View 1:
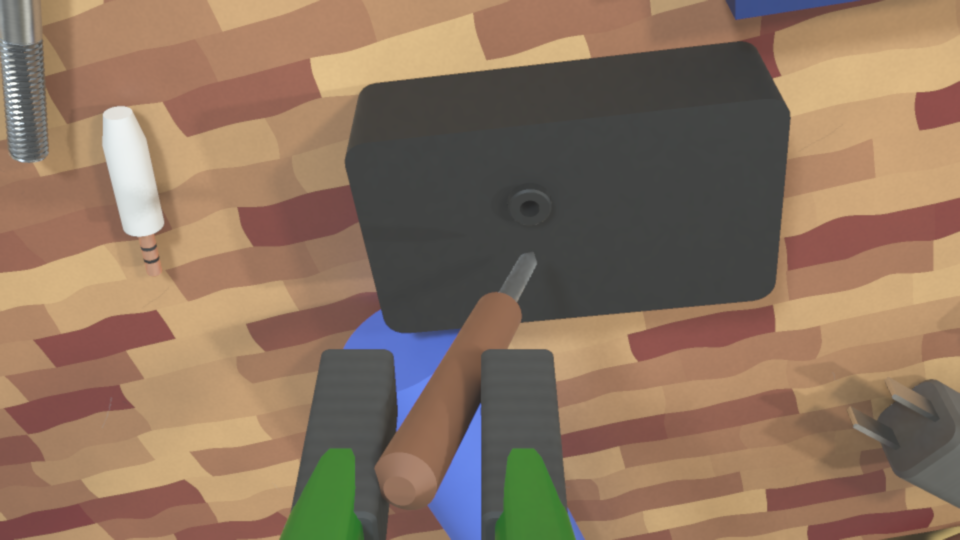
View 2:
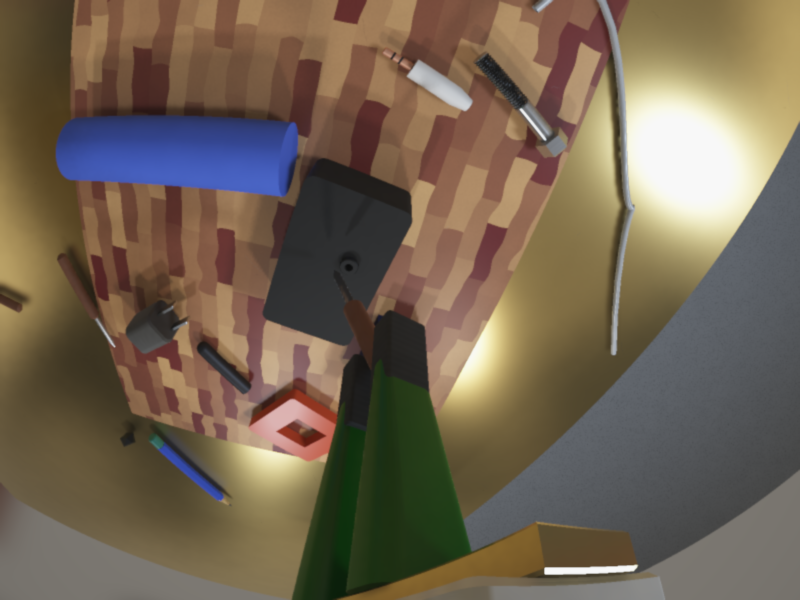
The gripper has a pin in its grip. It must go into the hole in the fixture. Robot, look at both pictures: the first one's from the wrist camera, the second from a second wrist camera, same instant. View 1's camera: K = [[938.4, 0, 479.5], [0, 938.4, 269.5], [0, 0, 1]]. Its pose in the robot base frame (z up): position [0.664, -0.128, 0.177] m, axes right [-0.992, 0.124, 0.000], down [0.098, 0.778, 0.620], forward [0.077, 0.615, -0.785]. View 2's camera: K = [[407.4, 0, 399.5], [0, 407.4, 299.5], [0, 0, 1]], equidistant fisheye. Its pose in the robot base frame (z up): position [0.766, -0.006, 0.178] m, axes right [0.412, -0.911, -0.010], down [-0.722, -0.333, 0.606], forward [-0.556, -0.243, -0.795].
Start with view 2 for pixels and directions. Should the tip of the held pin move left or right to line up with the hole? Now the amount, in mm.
6 mm right
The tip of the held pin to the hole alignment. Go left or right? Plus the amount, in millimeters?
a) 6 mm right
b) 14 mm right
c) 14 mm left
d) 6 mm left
a
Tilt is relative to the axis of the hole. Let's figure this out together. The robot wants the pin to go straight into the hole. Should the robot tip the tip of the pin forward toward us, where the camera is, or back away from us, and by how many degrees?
Forward toward us, 9 degrees.
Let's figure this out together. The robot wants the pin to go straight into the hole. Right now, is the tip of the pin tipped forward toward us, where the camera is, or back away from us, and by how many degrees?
Back away from us, 9 degrees.
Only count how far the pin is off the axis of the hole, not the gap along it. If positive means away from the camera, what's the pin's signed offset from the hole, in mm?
-1 mm
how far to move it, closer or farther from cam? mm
farther, 1 mm
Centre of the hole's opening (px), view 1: [529, 208]
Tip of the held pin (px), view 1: [532, 252]
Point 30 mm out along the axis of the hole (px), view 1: [537, 310]
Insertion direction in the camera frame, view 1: [0.00, -0.62, 0.78]
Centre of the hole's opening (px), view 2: [348, 267]
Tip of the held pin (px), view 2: [334, 270]
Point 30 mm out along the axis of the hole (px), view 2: [340, 310]
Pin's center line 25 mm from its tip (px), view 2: [349, 301]
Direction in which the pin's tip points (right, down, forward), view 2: [-0.36, -0.52, 0.77]
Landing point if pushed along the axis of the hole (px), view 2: [336, 262]
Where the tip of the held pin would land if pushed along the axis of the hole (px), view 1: [531, 233]
